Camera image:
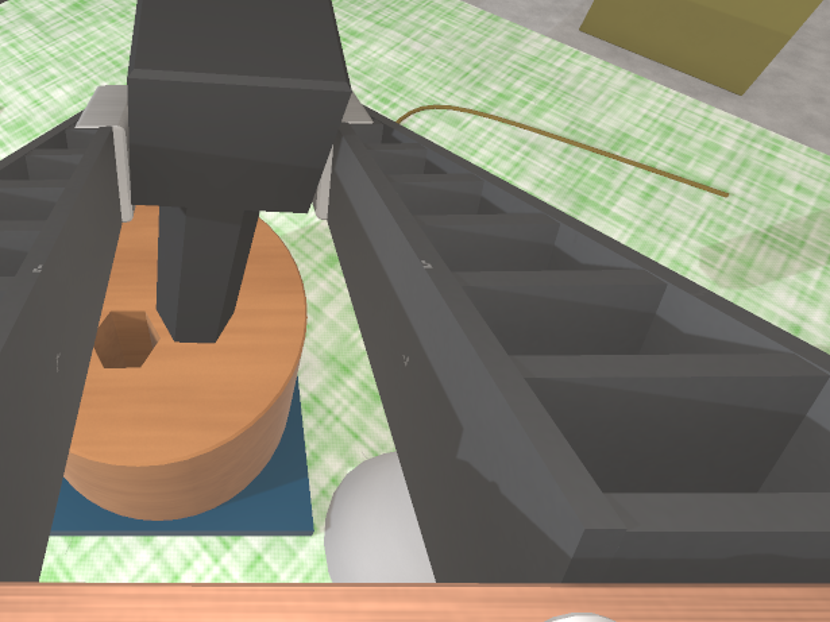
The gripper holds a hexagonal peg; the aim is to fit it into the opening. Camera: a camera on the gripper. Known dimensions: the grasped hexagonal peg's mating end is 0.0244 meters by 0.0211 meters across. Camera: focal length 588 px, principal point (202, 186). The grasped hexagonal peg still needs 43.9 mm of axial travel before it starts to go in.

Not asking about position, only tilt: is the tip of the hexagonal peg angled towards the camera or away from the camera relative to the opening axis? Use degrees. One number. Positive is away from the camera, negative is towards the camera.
4

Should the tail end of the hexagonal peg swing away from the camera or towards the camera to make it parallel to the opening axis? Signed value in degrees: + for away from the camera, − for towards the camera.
4

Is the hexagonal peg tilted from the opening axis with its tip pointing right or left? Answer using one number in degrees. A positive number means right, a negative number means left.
-5

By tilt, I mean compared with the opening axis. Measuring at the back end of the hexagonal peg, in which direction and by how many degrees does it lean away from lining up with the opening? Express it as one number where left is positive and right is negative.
-5°

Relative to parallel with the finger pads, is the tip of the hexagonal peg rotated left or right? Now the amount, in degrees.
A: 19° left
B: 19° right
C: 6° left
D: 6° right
C

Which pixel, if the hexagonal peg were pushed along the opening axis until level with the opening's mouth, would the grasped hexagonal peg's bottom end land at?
(199, 371)

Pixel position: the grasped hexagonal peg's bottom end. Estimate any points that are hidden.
(195, 311)

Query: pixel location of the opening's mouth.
(125, 338)

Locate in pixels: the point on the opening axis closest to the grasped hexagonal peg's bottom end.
(108, 276)

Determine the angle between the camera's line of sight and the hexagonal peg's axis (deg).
27

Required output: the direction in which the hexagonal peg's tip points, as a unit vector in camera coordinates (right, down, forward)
[-0.08, 0.62, 0.78]

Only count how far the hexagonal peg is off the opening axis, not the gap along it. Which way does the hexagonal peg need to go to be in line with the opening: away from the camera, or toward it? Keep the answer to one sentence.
It needs to go away from the camera.

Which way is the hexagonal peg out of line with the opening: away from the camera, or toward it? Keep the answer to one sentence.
It is out of line toward the camera.

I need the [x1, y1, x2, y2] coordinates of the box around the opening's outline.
[91, 310, 158, 368]

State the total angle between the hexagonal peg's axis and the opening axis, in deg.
6
